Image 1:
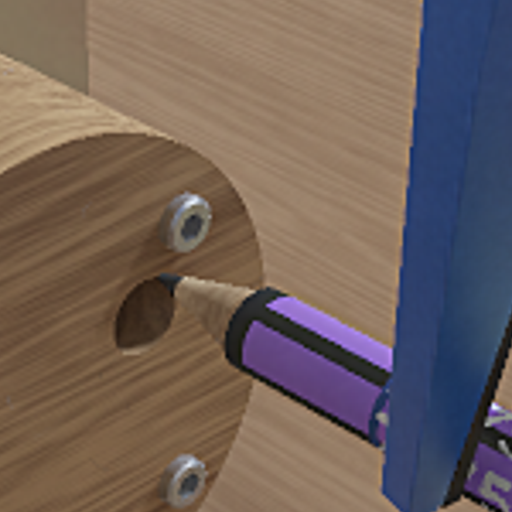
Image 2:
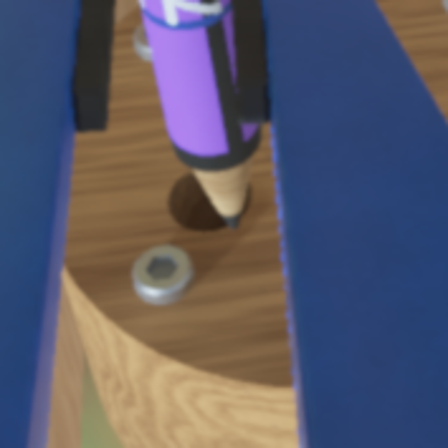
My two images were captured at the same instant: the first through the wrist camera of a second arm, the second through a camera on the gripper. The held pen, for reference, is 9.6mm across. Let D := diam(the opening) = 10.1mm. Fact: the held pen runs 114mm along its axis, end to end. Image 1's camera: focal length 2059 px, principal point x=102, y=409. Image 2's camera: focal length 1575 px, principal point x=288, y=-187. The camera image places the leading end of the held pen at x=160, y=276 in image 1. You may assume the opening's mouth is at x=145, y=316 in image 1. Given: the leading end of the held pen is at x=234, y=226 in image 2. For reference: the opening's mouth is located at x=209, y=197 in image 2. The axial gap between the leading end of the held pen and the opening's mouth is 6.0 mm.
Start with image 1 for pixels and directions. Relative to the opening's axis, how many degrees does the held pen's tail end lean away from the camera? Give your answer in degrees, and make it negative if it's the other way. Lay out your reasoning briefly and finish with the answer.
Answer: If it were straight, the held pen would be seen about 52° from end-on
It's seen about 51° from end-on
Its tail end leans 52 - 51 = 1° towards the camera, so its leading end points away from the camera
=> -1
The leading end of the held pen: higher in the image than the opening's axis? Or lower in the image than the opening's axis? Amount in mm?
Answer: 4.9 mm higher
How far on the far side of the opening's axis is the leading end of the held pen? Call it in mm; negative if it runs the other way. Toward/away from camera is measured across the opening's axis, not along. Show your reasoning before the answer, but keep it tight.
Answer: Image 1: leading end at x=160, y=276, opening at x=145, y=316
Image 2: leading end at x=234, y=226, opening at x=209, y=197
Let g be the gap along the axis, d the offset away from image 1's camera, and s the offset downward in image 1
s ≈ -4.9 mm
In image 1 it looks -0.7 mm out along the axis: 0.79 g + 0.61 d + 0.01 s = -0.7
In image 2 it looks 2.0 mm across the axis (right is positive): -0.64 d + 0.76 s = 2.0
Solving: g = 6.1 mm, d = -8.9 mm
=> -8.9
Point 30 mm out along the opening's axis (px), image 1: x=332, y=424
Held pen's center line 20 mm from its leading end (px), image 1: x=288, y=346
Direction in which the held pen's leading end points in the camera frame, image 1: [-0.67, -0.41, 0.62]
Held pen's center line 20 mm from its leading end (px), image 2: x=210, y=104
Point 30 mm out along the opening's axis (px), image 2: x=171, y=15
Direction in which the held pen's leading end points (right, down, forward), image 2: [0.10, 0.79, 0.60]
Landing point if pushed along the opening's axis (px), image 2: x=241, y=259
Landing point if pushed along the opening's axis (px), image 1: x=124, y=256
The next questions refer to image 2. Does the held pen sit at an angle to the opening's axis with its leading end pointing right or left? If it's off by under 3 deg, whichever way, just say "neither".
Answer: neither
